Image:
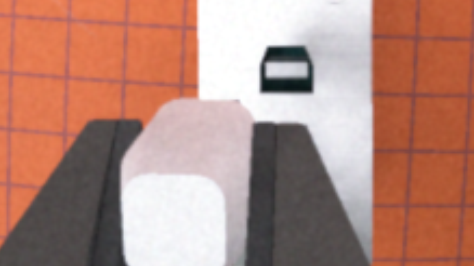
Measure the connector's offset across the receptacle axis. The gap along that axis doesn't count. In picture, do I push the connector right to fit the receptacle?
Yes

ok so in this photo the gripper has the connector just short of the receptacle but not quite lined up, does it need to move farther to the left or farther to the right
farther to the right

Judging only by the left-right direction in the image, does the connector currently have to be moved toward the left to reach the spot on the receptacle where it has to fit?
No

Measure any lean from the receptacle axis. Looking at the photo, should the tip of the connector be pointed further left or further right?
It should be pointed further right.

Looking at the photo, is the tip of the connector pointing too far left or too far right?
It's pointing too far left.

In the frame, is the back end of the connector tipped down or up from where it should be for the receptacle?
down

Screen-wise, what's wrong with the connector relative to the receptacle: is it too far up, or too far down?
It's too far down on the screen.

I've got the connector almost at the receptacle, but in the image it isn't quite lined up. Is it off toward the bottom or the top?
bottom

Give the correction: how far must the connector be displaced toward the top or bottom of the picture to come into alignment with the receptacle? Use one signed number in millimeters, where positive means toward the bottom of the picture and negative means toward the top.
-4 mm
